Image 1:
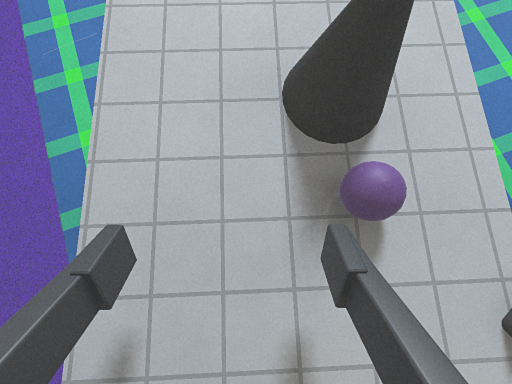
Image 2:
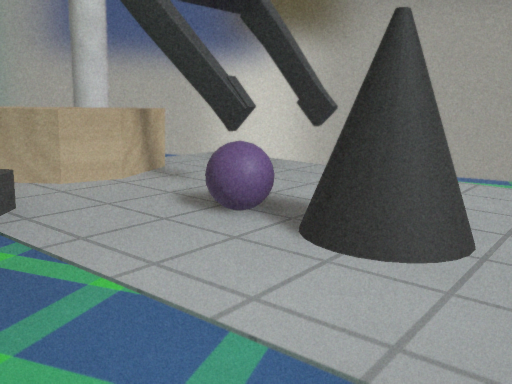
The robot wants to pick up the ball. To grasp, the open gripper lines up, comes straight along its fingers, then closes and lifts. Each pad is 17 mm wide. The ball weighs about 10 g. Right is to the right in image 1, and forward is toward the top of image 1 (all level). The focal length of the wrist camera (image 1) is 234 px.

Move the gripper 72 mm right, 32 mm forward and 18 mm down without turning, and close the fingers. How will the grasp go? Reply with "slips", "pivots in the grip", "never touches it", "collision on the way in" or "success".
success

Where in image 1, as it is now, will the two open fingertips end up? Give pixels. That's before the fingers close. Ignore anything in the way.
(297, 179) and (447, 179)
